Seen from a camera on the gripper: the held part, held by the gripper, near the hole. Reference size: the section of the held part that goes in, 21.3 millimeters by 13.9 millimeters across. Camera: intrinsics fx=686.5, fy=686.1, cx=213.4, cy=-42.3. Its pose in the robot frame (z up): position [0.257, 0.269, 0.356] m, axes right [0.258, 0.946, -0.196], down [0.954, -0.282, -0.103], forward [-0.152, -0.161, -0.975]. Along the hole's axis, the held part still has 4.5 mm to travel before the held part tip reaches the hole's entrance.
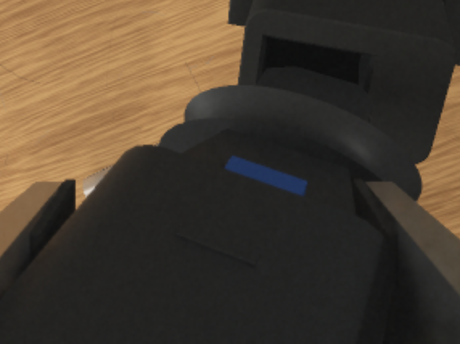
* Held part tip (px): (323, 92)
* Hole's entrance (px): (313, 77)
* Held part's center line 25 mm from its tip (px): (290, 163)
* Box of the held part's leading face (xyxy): [290, 66, 357, 119]
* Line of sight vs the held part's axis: 33°
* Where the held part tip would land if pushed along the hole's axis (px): (324, 80)
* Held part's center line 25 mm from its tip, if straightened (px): (315, 174)
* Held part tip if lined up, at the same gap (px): (311, 89)
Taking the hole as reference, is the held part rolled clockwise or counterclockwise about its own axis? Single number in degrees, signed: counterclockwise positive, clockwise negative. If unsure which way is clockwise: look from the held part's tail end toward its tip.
0
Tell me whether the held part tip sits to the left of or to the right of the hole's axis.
Right
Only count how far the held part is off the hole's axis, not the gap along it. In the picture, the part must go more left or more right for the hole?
More left
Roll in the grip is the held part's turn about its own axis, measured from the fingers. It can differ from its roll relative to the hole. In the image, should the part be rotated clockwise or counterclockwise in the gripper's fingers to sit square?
counterclockwise
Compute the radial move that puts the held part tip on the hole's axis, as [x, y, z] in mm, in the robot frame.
[-1.3, -2.1, 0.3]
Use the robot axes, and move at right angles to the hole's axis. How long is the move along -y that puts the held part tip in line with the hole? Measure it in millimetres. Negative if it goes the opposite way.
2
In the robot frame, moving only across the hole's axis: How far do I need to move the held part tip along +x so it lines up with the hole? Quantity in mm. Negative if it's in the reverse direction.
-1
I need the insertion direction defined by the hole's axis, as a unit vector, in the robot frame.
[-0.46, 0.15, -0.88]
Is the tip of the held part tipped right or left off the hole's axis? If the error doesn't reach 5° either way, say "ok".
Right
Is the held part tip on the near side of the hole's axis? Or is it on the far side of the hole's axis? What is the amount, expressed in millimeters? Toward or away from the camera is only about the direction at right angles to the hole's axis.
0 mm
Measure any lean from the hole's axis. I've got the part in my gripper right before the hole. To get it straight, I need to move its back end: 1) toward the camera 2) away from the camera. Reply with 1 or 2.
2
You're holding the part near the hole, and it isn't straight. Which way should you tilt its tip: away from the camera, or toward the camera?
toward
